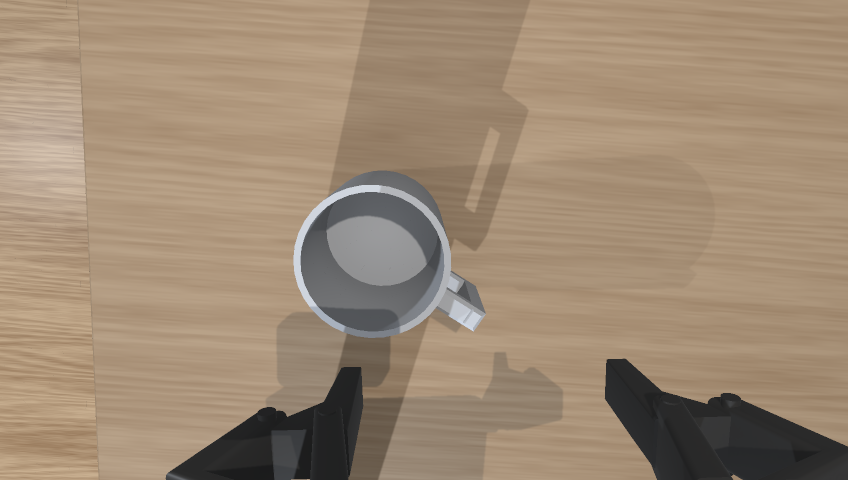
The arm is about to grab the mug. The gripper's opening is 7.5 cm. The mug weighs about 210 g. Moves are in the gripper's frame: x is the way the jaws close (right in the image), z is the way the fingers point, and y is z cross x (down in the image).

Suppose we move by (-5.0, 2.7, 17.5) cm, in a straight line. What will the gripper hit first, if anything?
The mug

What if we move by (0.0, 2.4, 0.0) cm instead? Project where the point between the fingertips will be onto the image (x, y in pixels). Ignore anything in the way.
(484, 454)

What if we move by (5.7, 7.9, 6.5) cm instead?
(594, 475)

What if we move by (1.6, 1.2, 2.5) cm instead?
(521, 379)

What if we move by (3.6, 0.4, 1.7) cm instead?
(583, 368)

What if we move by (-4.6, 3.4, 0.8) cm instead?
(344, 471)

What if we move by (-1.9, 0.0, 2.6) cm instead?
(420, 351)

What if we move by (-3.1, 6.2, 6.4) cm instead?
(398, 450)
